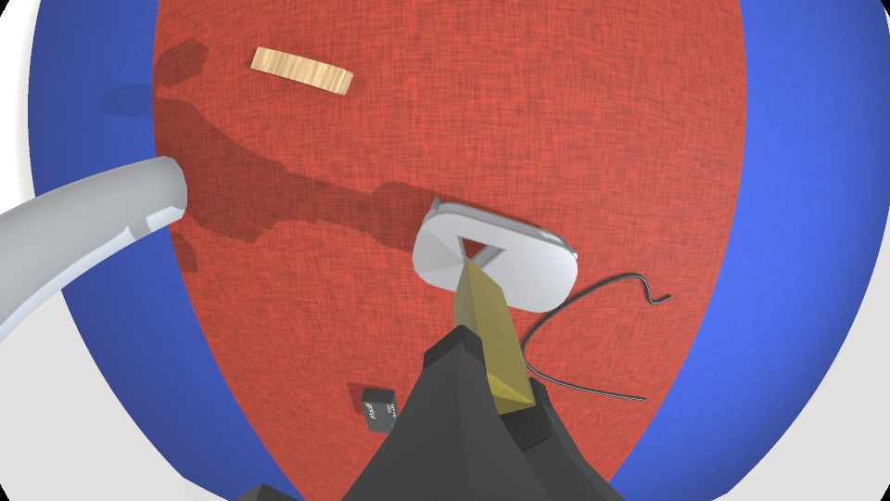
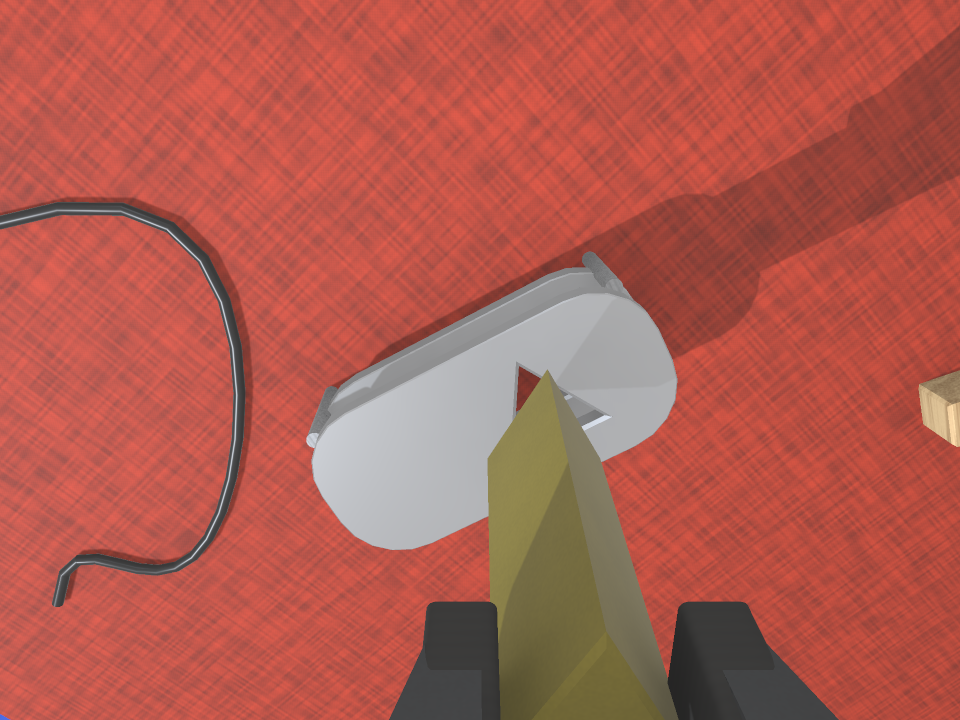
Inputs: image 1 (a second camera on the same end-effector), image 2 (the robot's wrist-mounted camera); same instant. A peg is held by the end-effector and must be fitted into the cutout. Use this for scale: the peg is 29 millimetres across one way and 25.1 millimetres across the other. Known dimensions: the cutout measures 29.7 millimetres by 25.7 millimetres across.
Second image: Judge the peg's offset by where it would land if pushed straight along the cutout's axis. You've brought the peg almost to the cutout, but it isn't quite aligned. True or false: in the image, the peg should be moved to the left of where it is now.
False
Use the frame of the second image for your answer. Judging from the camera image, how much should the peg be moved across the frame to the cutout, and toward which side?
1.3 mm toward the right
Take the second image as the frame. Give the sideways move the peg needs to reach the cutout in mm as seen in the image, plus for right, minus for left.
+1.3 mm
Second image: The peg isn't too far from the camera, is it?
No, it isn't.
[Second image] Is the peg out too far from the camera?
No
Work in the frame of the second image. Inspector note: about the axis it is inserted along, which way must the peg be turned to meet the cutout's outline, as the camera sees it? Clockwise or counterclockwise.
counterclockwise
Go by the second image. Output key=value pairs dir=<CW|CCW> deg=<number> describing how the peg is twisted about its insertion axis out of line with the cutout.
dir=CW deg=28
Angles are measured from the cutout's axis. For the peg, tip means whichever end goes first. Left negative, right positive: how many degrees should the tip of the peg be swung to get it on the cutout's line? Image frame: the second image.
-3°
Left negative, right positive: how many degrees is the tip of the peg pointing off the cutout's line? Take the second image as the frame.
3°
